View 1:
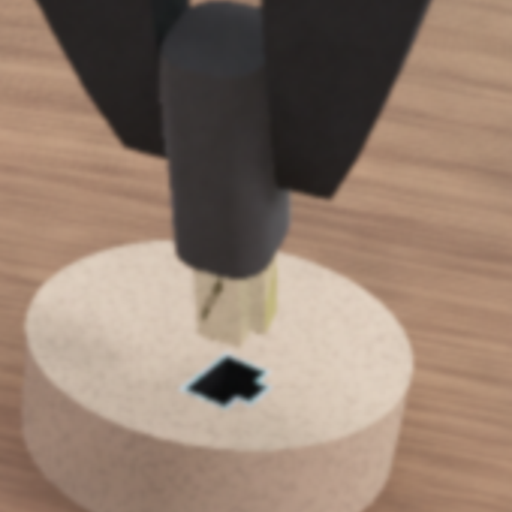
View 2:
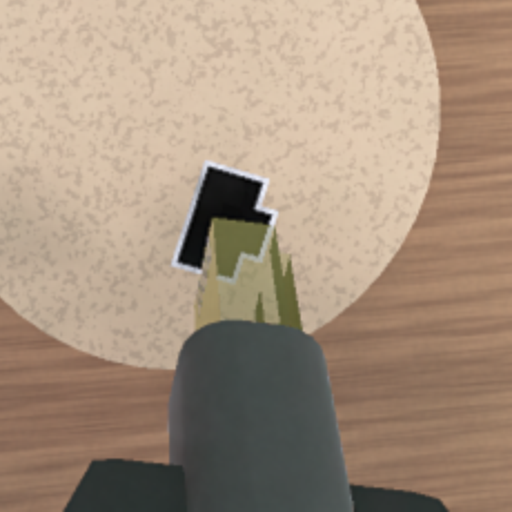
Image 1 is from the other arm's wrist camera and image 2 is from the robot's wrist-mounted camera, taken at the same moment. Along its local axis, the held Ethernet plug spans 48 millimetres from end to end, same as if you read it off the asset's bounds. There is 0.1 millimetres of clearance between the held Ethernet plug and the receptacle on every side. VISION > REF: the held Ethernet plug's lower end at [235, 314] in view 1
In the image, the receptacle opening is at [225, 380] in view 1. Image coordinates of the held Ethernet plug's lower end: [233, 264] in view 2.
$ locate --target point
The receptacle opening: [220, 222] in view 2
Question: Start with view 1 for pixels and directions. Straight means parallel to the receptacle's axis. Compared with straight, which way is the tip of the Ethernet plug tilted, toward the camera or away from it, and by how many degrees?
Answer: Away from the camera, 17.5°
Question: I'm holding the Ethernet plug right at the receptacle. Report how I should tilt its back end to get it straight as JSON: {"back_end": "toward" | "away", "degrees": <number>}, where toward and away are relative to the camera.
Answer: {"back_end": "away", "degrees": 17.5}
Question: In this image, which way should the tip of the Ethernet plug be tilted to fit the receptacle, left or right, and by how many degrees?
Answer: Left, 6.3 degrees
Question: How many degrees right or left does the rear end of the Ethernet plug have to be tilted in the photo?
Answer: 6.3° right.
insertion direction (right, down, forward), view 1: [-0.04, 0.81, 0.58]
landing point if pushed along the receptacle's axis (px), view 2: [220, 221]
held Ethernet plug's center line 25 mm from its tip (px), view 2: [255, 480]
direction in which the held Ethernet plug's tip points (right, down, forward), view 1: [0.12, 0.61, 0.78]
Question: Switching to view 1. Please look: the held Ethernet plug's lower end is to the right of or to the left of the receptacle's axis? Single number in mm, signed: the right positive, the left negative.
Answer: 0
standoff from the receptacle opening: 11 mm
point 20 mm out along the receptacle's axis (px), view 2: [246, 304]
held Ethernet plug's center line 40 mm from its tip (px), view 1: [226, 92]
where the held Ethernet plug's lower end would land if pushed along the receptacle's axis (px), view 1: [226, 380]
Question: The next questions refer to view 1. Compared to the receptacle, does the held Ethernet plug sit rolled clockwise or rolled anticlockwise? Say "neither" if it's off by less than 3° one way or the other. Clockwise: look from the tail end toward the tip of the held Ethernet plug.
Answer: anticlockwise
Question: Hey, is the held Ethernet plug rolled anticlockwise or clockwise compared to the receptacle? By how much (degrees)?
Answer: anticlockwise, 9.8°
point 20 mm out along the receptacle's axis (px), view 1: [241, 260]
